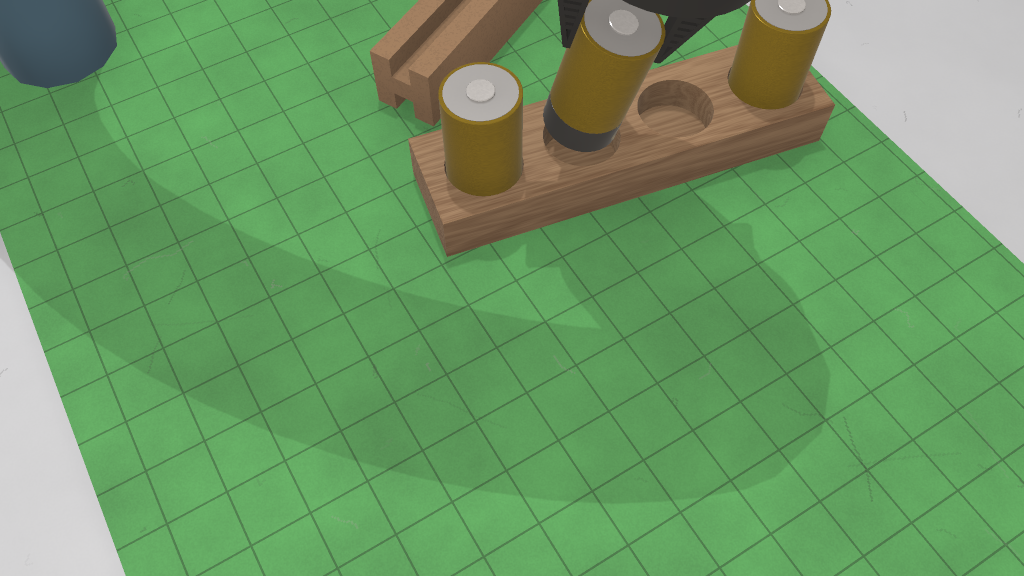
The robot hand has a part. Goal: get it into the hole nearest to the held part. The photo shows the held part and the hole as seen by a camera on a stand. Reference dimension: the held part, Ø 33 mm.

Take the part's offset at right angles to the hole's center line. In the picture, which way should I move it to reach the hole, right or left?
right
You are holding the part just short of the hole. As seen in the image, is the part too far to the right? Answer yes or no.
No
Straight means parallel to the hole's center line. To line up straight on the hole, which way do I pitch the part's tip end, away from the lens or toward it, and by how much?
Toward the lens, 5°
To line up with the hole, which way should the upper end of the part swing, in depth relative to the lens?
Away from the lens
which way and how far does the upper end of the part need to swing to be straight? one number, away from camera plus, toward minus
+5°
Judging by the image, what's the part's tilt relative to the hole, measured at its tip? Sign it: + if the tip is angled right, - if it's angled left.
-12°
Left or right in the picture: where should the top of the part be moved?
Left
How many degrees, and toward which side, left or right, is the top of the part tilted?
12 degrees, right
